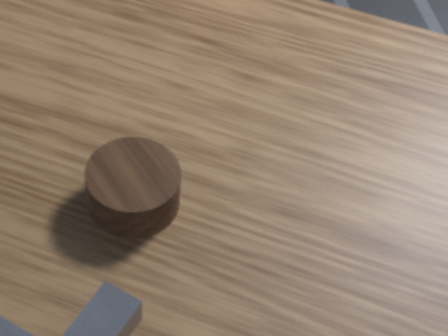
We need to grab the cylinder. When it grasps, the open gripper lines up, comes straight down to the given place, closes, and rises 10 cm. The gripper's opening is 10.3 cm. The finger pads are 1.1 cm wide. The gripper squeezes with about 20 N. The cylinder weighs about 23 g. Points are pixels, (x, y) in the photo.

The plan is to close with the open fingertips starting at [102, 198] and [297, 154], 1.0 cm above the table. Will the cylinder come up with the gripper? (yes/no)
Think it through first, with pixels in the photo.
Way in: a finger hits the cylinder at [93, 197].
Answer: no
